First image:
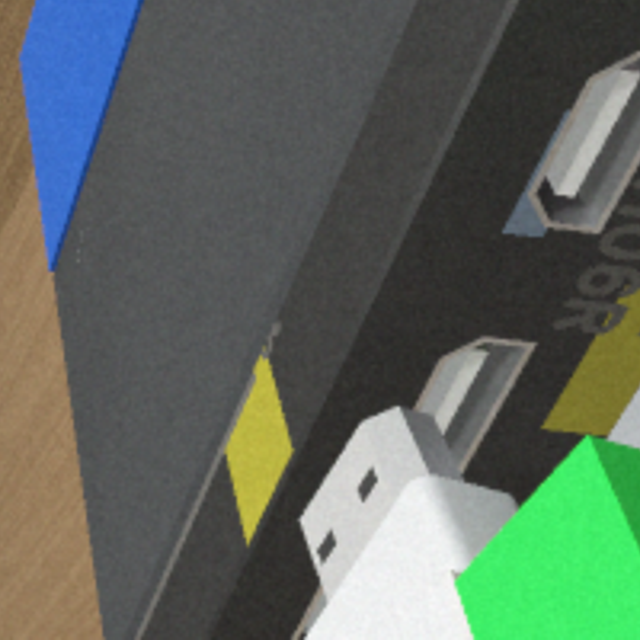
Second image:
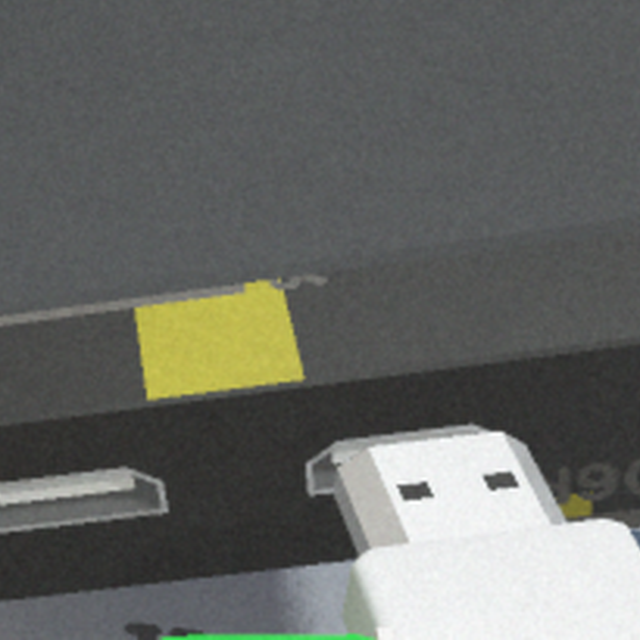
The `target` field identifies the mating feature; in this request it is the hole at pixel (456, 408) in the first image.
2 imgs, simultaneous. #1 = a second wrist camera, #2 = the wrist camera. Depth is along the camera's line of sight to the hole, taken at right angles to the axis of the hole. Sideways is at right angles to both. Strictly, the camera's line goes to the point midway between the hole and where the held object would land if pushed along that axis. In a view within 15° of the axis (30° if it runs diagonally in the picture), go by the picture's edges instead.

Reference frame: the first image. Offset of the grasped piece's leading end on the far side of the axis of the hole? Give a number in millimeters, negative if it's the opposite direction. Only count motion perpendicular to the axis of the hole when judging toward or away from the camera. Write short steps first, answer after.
The first image: tip at (357, 476), hole at (456, 408)
The second image: tip at (429, 457), hole at (406, 458)
Let g be the gap along the axis, d the offset away from the first image's camera, and s the offset to the right in the first image
s ≈ -8.2 mm
In the first image it looks 2.6 mm out along the axis: 0.8 g + 0.59 d + 0.02 s = 2.6
In the second image it looks 1.6 mm across the axis (right is positive): -0.92 d + 0.4 s = 1.6
Solving: g = 7.4 mm, d = -5.3 mm
Final answer: -5.3

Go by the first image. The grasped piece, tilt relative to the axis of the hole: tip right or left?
Left

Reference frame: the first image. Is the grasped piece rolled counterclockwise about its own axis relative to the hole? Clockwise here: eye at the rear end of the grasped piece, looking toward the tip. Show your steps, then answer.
Across its tip, its midline runs from (329, 469) to (385, 483)
Matched to the hole, that would run from (327, 473) to (387, 479)
So it's rolled about 10° clockwise
Final answer: No

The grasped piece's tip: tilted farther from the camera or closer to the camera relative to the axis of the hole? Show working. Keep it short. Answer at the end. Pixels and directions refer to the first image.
If it were straight, the grasped piece would be seen about 55° from end-on
It's seen about 48° from end-on
Its rear end leans 55 - 48 = 7° closer to the camera, so its tip points farther from the camera
Final answer: Farther
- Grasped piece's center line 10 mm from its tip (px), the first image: (403, 592)
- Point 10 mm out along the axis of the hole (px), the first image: (499, 524)
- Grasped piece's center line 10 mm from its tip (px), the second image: (487, 579)
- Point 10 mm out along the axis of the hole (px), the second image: (439, 571)
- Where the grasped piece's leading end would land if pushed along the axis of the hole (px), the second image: (404, 376)
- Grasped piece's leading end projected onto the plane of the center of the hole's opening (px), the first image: (332, 392)
